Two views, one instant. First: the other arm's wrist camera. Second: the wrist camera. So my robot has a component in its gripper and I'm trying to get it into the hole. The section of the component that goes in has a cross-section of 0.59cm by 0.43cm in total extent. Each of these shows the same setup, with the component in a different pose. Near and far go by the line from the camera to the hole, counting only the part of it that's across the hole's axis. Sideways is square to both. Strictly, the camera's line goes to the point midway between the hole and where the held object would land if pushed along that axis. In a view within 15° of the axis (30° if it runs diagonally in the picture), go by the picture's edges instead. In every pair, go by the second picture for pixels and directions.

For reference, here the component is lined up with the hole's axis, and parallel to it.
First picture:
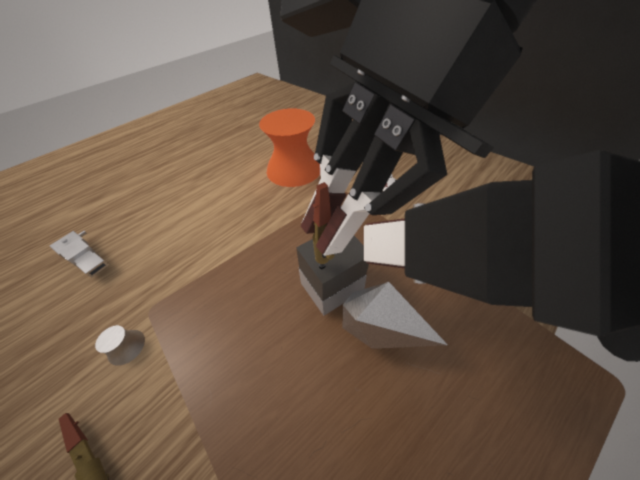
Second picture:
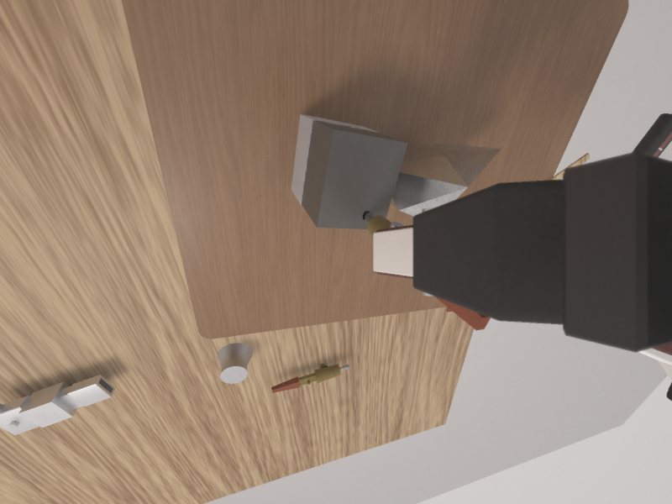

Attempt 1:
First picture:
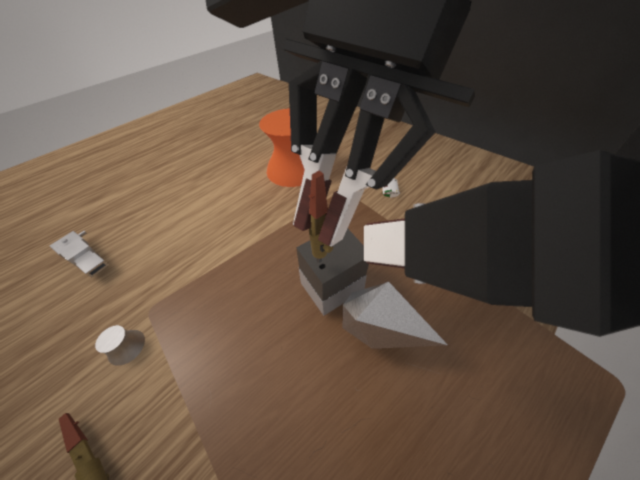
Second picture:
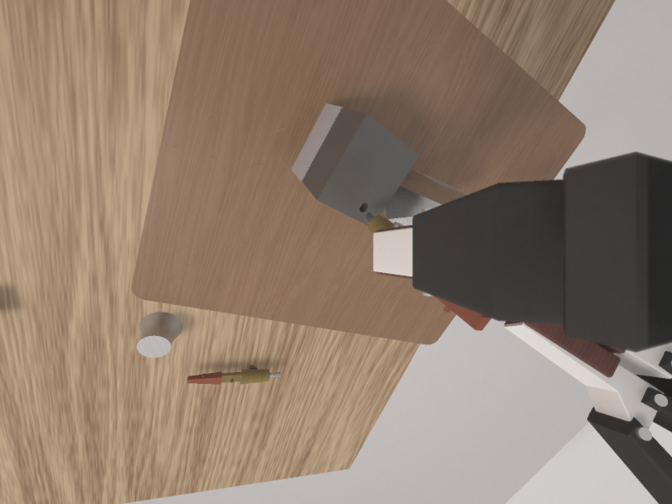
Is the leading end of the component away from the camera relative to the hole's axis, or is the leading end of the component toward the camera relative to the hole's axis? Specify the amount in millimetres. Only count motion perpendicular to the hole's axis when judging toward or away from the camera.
Toward, 1 mm
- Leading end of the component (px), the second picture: (368, 216)
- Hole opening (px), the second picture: (363, 207)
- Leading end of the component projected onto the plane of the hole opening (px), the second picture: (360, 209)

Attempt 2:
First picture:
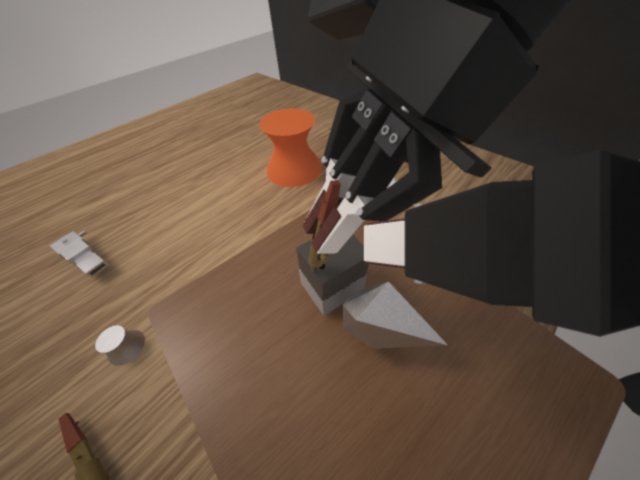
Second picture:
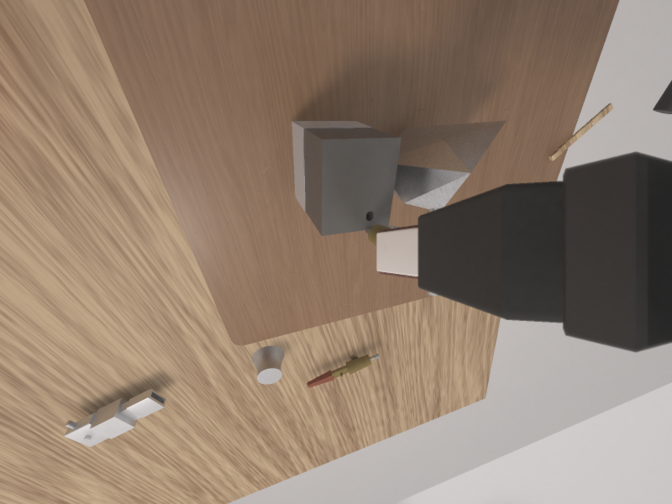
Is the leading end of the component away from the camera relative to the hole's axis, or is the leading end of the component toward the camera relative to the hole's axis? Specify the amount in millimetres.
Away, 6 mm
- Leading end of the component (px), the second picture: (368, 229)
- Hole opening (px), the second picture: (369, 216)
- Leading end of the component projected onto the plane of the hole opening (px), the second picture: (367, 228)

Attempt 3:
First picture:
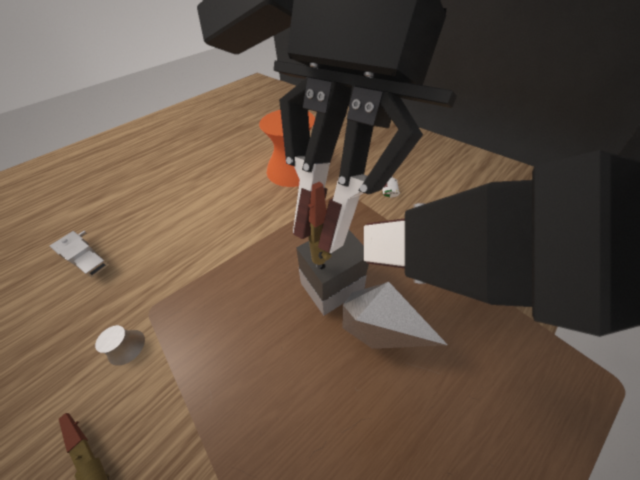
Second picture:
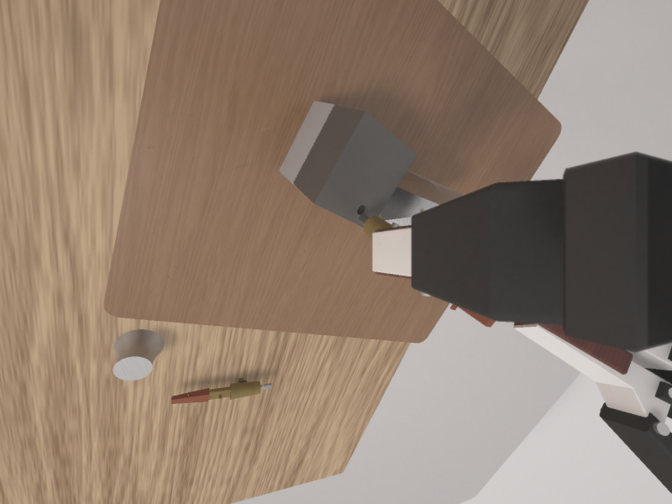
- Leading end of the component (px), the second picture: (362, 217)
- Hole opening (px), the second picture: (361, 209)
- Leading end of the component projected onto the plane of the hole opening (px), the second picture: (358, 214)

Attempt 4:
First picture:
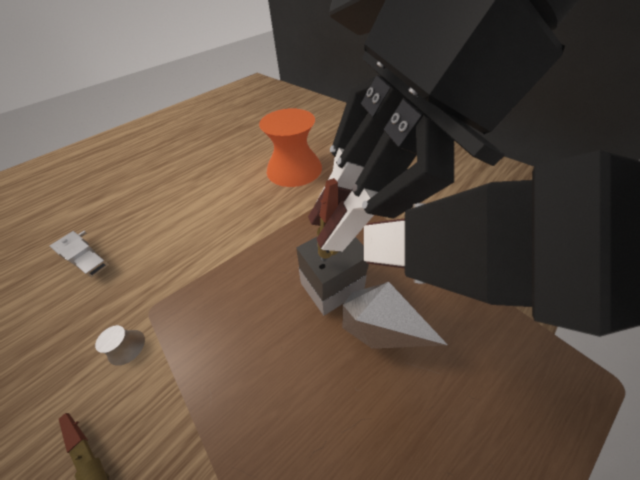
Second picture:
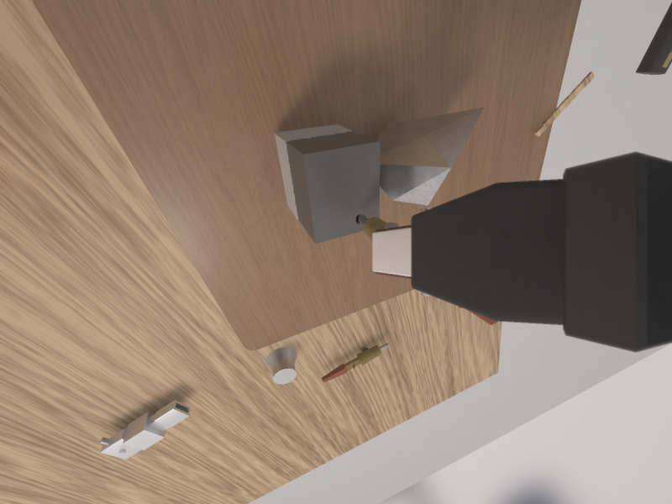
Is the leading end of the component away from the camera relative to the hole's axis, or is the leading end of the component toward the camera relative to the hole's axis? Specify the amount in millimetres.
Toward, 4 mm
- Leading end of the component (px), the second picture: (361, 218)
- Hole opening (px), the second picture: (359, 219)
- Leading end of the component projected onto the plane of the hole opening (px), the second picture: (356, 214)

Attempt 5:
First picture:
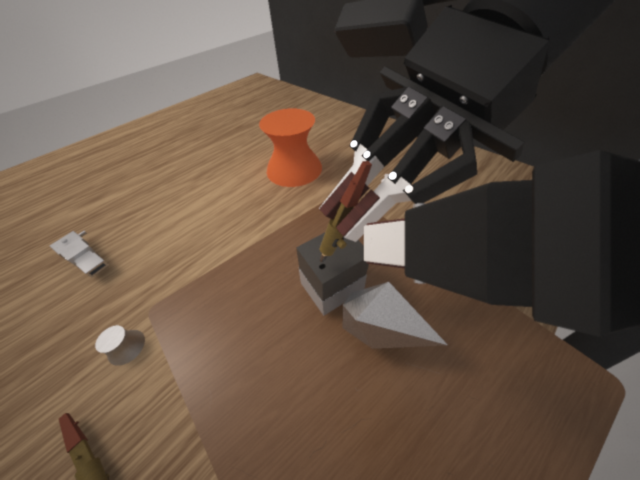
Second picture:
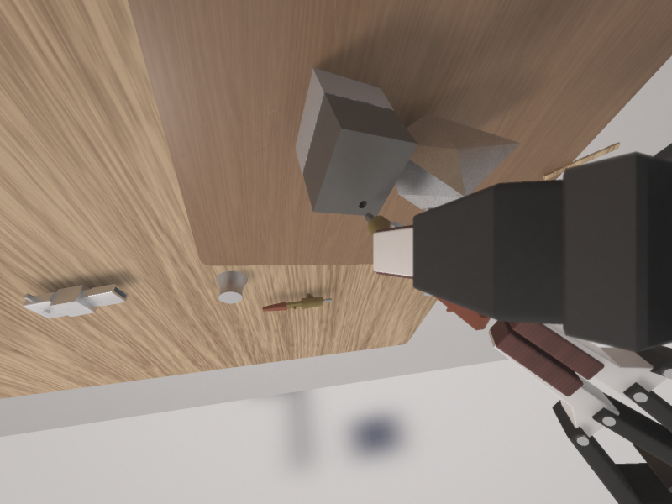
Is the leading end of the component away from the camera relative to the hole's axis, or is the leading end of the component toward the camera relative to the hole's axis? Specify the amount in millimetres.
0 mm
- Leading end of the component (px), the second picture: (367, 216)
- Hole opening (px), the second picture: (363, 204)
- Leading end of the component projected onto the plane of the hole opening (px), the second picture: (362, 204)
